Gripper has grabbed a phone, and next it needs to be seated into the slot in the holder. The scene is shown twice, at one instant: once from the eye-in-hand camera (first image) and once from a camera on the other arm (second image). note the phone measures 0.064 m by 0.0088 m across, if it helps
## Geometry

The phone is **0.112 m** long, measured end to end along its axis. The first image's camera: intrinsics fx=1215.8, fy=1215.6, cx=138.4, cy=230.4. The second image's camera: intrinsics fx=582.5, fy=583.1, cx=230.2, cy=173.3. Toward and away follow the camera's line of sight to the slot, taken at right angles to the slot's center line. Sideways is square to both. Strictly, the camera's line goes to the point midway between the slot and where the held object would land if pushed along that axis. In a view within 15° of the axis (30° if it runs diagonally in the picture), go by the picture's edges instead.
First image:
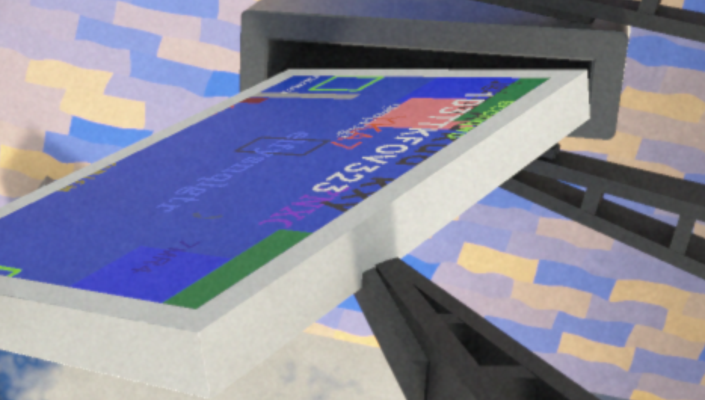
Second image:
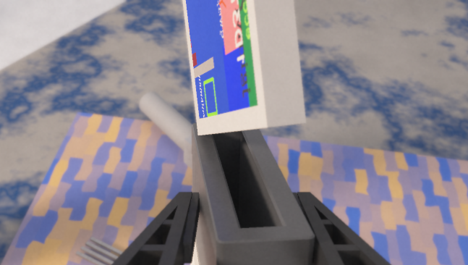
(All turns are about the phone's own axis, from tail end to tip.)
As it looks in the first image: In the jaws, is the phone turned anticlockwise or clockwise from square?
Anticlockwise
